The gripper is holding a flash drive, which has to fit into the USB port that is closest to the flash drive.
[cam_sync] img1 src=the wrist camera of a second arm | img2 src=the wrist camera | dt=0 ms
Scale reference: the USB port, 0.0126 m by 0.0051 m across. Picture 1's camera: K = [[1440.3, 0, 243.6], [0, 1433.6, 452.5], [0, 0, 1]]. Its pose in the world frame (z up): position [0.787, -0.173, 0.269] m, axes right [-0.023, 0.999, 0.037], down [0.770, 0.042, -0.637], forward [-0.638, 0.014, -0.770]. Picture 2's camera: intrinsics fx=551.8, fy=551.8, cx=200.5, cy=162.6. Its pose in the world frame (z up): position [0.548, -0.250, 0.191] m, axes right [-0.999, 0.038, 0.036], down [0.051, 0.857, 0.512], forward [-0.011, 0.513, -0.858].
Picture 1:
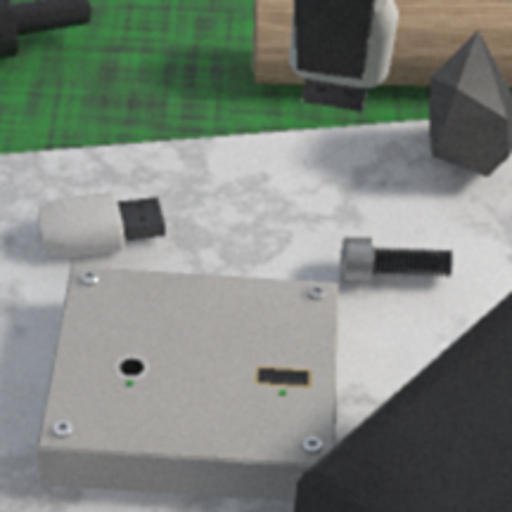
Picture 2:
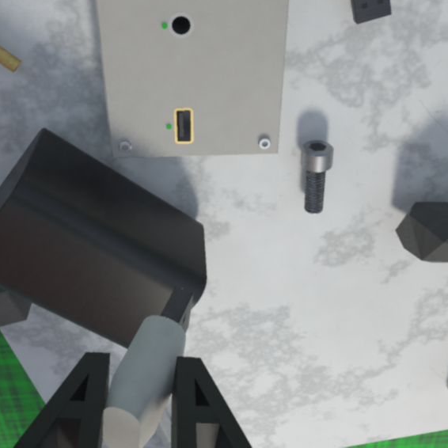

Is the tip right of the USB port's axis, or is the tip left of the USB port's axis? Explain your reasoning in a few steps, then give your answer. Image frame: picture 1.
Tip at (334, 98), USB port at (283, 377)
Gap along the axis ≈ 82.9 mm
Pushed straight in, it lands at (305, 382)
Its miss has a component of 21.9 px right
Scale that way ≈ 4.15 px/mm
Offset = 21.9 / 4.15 = 5.3 mm
Answer: Right
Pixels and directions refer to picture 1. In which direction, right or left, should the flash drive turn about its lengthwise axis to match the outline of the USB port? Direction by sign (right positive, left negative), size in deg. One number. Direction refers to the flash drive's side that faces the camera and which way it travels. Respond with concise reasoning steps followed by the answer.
Across its tip, its midline runs from (304, 93) to (364, 103)
Matched to the USB port, that would run from (303, 96) to (365, 100)
So it's rolled about 7° left
Answer: 7
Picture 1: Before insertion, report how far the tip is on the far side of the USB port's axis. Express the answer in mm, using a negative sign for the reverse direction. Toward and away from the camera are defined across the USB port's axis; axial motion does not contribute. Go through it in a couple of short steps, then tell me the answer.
Picture 1: tip at (334, 98), USB port at (283, 377)
Picture 2: tip at (182, 306), USB port at (183, 126)
Let g be the gap along the axis, d the offset away from picture 1's camera, and s the offset to the right in picture 1
s ≈ 5.3 mm
In picture 1 it looks 55.5 mm out along the axis: 0.68 g + 0.73 d - 0.01 s = 55.5
In picture 2 it looks -1.2 mm across the axis (right is positive): 1.0 d - 0.03 s = -1.2
Solving: g = 82.8 mm, d = -1.0 mm
Answer: -1.0
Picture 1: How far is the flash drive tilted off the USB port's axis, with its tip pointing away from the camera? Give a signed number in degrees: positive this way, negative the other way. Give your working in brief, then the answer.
If it were straight, the flash drive would be seen about 54° from end-on
It's seen about 33° from end-on
Its back end leans 54 - 33 = 21° toward the camera, so its tip points away from the camera
Answer: 21
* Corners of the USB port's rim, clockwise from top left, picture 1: (257, 367), (309, 371), (309, 386), (256, 383)
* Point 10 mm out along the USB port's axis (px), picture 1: (285, 348)
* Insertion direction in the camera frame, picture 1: [-0.04, 0.64, 0.77]
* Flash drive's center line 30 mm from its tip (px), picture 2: (128, 416)
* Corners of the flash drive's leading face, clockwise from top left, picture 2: (175, 285), (193, 291), (188, 327), (171, 321)
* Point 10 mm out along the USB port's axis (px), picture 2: (184, 139)
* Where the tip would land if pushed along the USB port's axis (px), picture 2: (180, 139)
